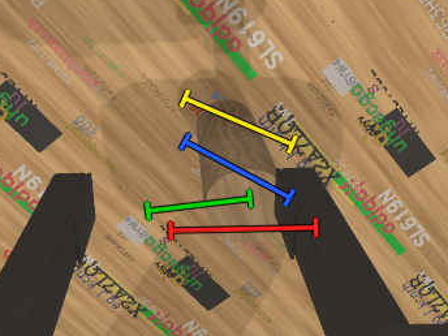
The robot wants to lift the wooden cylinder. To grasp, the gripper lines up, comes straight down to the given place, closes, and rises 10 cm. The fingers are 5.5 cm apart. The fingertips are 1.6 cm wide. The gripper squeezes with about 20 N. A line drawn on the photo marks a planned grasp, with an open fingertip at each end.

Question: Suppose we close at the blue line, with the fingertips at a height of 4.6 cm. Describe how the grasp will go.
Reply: It's held firmly, and lifts cleanly.
